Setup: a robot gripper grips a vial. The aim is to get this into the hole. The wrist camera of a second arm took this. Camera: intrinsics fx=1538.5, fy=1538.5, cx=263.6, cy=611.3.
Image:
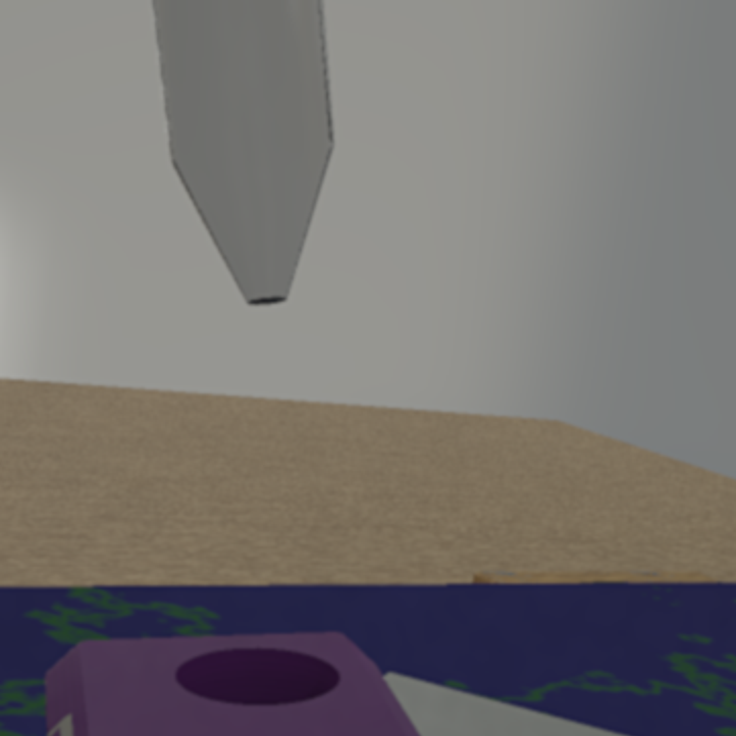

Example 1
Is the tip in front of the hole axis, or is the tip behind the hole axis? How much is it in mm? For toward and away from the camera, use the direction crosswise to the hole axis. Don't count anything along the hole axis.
Behind, 2 mm

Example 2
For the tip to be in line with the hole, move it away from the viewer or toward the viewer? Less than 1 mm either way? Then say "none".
Toward

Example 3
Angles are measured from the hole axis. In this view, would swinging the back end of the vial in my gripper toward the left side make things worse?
Yes

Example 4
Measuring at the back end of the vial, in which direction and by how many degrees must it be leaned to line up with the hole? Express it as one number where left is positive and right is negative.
-7°

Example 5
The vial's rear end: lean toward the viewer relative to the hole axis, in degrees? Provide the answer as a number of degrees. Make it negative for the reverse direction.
4

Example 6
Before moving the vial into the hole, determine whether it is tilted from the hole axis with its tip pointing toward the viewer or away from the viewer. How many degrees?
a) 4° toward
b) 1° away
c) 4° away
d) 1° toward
c

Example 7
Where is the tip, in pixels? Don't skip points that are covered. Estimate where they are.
(267, 301)

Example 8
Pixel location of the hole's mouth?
(257, 675)

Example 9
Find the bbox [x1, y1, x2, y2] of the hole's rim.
[175, 647, 340, 705]

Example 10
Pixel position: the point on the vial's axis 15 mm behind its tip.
(242, 57)

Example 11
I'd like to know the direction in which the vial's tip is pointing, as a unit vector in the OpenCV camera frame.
[0.10, 0.92, 0.37]

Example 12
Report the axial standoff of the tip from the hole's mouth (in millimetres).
25 mm

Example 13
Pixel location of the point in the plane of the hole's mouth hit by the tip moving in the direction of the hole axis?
(260, 666)

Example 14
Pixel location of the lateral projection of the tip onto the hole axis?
(263, 304)
